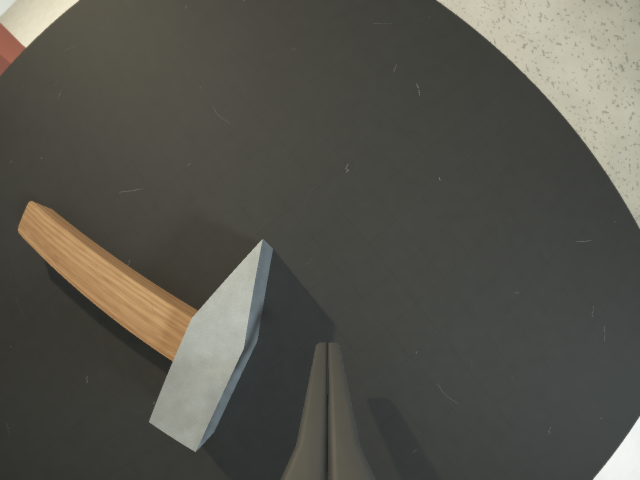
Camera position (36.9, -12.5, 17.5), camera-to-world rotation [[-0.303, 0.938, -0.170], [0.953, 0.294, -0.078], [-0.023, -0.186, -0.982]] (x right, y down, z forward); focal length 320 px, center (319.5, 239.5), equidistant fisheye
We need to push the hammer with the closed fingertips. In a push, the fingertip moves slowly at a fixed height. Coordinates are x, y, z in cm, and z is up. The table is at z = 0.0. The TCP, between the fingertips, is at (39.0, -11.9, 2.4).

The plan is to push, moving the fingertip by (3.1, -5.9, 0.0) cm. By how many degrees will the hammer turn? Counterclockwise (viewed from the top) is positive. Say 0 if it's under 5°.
0

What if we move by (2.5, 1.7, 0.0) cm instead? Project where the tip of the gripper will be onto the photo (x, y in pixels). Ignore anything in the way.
(345, 403)

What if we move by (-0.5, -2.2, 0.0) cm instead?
(286, 322)
